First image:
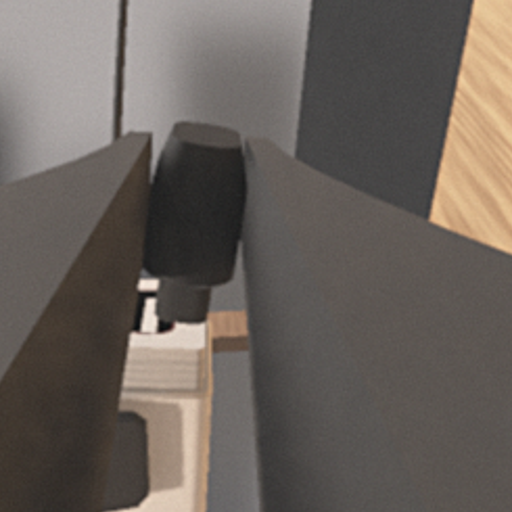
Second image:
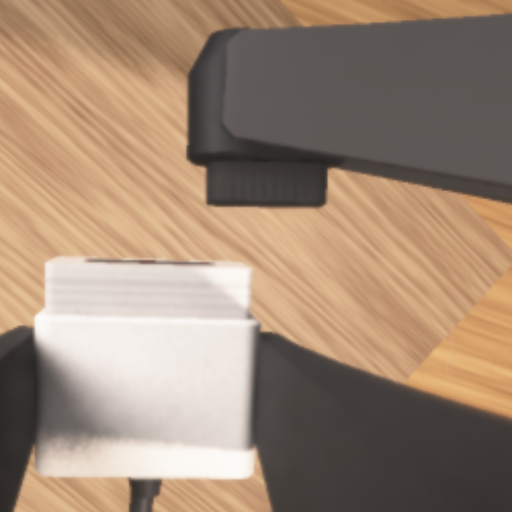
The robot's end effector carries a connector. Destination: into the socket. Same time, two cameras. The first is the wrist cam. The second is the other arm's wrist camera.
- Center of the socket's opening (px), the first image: (151, 310)
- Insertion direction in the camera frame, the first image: [-0.06, 0.97, 0.22]
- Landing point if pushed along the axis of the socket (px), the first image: (179, 357)
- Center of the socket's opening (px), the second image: (150, 262)

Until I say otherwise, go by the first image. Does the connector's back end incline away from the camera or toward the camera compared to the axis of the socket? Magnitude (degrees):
Away, 1°

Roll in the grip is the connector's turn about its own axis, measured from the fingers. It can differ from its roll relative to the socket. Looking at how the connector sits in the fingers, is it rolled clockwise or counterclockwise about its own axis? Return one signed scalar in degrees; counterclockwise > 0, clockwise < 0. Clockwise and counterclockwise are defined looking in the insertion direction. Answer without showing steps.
0
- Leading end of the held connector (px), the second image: (265, 205)

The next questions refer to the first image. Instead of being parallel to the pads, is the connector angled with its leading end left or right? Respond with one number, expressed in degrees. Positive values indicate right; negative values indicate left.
-6

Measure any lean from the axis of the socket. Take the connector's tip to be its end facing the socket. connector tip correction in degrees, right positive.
6

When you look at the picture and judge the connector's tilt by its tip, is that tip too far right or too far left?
The tip is too far left.

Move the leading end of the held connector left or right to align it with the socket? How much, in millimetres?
Left, 4.9 mm

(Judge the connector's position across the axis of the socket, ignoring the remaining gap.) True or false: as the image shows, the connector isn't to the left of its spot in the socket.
True
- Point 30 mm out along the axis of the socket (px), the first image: (157, 142)
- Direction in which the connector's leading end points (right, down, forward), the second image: [-0.01, 1.00, 0.08]
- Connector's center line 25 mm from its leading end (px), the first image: (206, 140)

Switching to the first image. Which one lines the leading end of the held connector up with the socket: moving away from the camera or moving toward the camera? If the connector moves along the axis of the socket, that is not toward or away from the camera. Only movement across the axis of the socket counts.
Away

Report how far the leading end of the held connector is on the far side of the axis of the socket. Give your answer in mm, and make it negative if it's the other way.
-18.5
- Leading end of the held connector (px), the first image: (181, 300)
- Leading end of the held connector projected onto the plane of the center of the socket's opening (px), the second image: (263, 263)
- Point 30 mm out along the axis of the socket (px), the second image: (154, 59)
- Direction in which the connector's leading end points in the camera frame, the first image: [-0.16, 0.97, 0.20]
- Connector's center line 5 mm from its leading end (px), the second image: (266, 173)

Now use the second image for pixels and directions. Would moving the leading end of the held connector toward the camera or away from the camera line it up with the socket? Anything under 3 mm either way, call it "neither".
Toward

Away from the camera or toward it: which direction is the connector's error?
Away from the camera.
